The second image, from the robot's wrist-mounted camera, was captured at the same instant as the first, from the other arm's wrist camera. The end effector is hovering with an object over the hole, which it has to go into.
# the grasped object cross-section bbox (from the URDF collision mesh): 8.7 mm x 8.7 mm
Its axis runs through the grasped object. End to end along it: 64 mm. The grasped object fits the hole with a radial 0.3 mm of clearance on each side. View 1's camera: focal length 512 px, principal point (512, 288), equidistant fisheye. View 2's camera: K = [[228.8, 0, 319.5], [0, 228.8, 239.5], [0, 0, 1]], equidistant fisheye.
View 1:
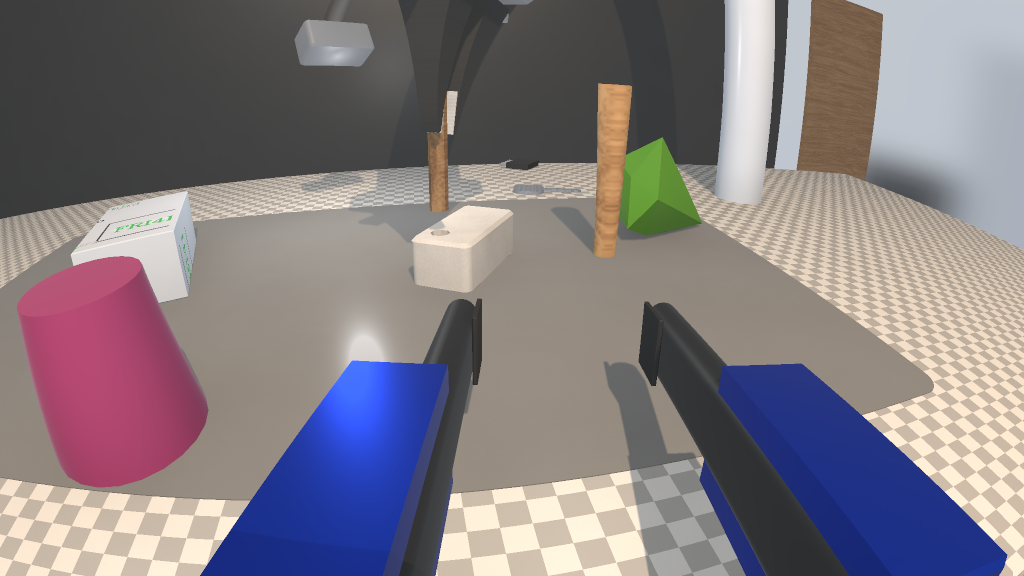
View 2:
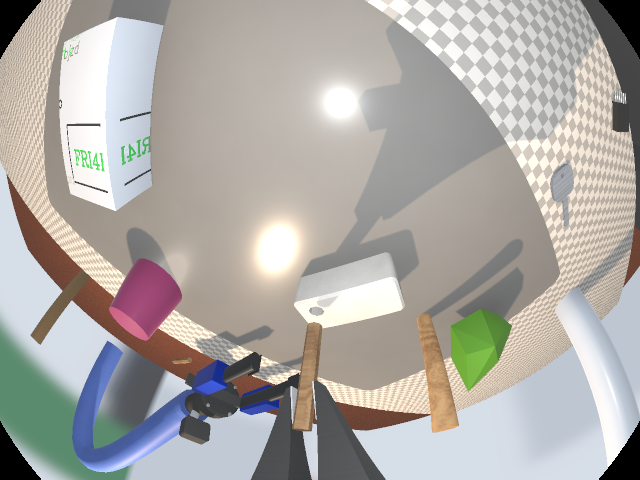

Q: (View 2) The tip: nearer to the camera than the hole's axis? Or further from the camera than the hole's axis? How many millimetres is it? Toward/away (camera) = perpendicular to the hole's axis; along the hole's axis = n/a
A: 0.1 mm nearer
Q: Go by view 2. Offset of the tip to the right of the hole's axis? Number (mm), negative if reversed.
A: 0.1
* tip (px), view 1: (439, 209)
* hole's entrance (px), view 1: (440, 232)
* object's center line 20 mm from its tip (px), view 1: (438, 170)
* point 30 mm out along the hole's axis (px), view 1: (438, 174)
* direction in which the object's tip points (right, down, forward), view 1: [-0.02, 0.91, 0.41]
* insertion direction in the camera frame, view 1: [-0.01, 0.91, 0.41]
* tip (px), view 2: (314, 326)
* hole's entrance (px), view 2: (316, 311)
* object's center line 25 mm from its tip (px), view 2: (310, 362)
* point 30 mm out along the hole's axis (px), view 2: (311, 351)
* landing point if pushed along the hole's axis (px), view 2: (316, 311)
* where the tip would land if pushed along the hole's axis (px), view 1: (440, 232)
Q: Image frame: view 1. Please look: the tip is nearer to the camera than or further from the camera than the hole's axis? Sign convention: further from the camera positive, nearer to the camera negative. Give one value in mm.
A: 0.1
